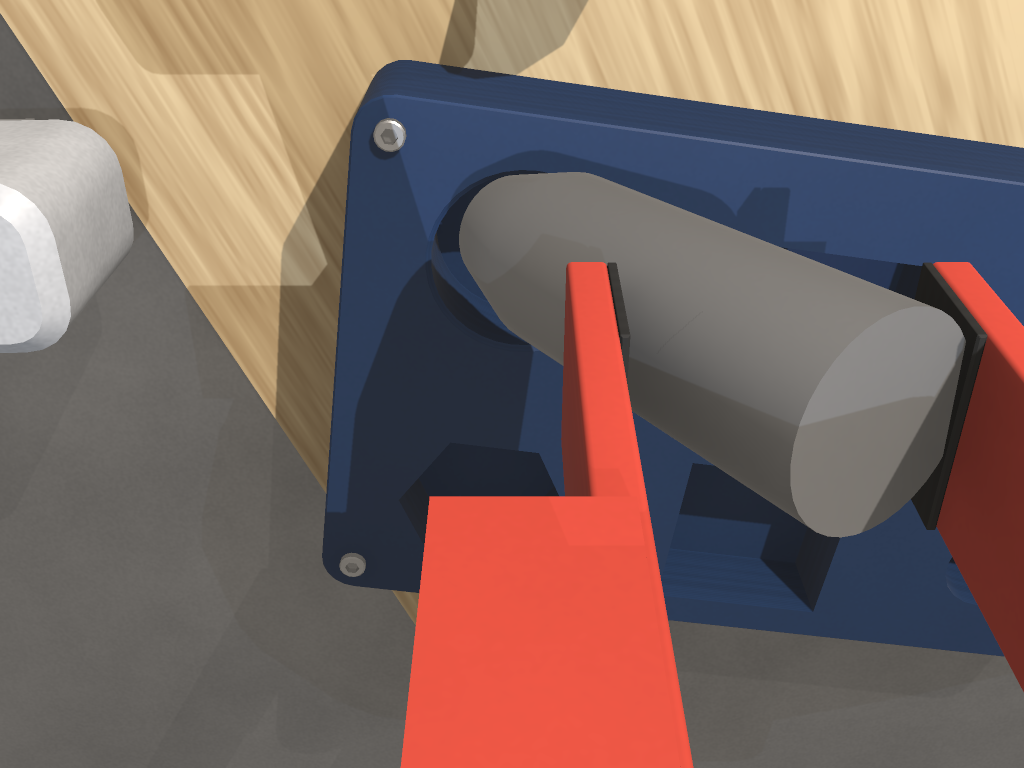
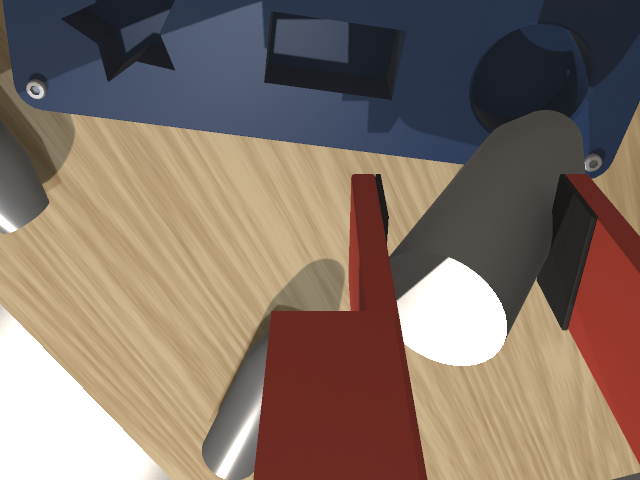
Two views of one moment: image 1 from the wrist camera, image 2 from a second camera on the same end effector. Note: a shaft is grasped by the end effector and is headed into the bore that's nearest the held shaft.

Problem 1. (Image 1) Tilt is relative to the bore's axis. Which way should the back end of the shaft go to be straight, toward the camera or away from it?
Away from the camera, by 3°.

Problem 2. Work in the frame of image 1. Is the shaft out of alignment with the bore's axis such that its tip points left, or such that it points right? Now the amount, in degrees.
Left, 31 degrees

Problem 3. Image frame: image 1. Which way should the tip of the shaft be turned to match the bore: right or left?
Right

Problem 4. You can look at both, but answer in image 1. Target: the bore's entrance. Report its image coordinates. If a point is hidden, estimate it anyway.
(523, 265)

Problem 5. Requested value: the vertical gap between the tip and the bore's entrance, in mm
10.6 mm

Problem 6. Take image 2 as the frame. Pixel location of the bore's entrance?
(532, 85)

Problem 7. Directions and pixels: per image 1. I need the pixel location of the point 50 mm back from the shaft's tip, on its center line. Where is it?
(769, 366)

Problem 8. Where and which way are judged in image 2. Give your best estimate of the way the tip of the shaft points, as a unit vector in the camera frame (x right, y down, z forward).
[0.52, -0.52, 0.68]

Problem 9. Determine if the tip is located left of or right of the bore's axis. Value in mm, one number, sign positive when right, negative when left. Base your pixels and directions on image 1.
-2.0

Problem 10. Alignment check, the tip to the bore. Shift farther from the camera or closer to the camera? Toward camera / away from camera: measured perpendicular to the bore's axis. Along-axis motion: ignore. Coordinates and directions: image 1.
Farther

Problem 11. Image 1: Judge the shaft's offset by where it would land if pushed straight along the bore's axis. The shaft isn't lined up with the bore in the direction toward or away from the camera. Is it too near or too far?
Too near

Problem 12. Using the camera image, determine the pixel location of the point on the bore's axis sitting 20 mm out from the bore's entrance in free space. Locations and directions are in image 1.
(525, 325)

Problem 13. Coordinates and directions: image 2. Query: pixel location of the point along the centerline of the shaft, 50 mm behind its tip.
(469, 261)

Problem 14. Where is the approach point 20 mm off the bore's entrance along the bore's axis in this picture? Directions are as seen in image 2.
(559, 119)

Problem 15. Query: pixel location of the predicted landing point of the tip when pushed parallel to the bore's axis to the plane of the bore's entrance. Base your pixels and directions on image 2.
(533, 123)

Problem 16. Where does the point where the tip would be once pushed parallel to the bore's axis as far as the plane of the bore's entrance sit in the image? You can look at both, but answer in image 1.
(509, 204)

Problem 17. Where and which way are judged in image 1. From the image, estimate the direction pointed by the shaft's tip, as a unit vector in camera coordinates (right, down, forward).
[-0.52, -0.37, 0.77]

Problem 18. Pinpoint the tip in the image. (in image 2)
(546, 142)

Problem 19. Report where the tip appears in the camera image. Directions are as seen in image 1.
(509, 231)
